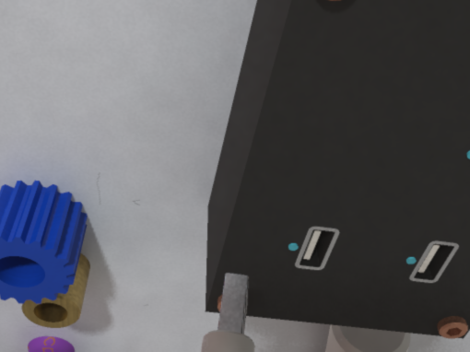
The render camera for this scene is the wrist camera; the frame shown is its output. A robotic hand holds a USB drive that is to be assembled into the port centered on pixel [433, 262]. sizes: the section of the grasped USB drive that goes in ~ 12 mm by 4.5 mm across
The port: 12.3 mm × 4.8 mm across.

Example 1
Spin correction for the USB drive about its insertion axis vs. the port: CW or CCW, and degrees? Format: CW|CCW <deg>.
CW 10
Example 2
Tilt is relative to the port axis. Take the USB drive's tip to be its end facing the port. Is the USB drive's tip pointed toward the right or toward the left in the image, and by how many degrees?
Toward the right, 9°
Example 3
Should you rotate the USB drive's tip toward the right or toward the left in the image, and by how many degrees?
Toward the left, 9°
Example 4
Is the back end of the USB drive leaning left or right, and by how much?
Left, 9°
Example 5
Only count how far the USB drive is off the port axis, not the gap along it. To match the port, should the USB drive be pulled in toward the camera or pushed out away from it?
Pushed out
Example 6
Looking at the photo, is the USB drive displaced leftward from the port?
Yes
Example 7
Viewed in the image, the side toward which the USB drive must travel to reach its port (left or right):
Right
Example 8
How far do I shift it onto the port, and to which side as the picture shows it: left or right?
41.0 mm to the right
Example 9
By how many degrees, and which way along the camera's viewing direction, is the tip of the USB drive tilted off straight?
6° toward the camera
